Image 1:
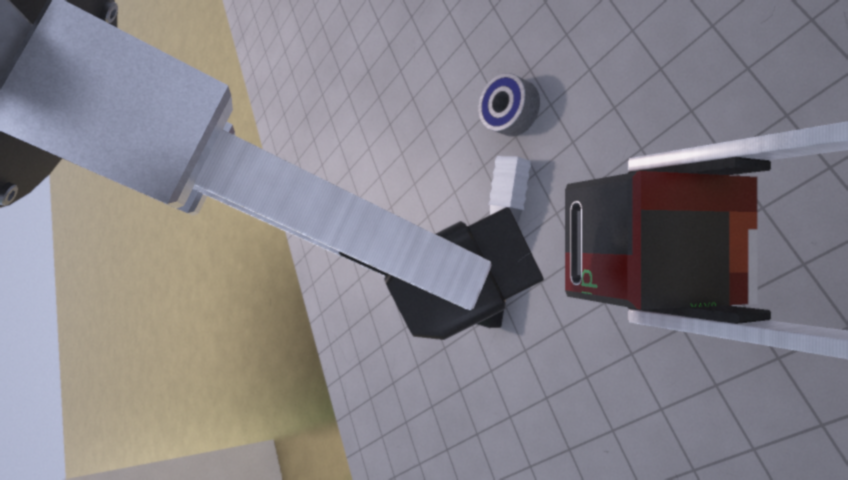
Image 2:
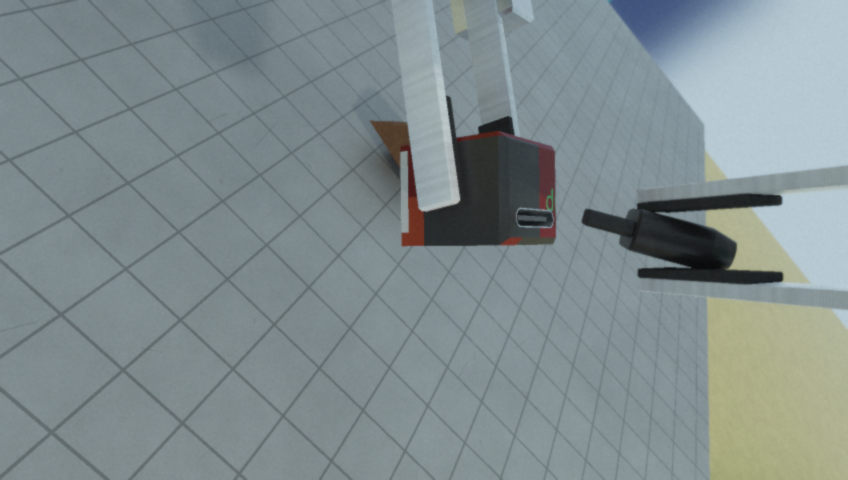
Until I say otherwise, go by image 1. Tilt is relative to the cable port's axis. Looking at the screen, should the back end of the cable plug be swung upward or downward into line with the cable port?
upward

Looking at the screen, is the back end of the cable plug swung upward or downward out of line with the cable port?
downward

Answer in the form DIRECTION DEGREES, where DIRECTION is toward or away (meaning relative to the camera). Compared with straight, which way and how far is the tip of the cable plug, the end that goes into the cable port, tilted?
toward 19
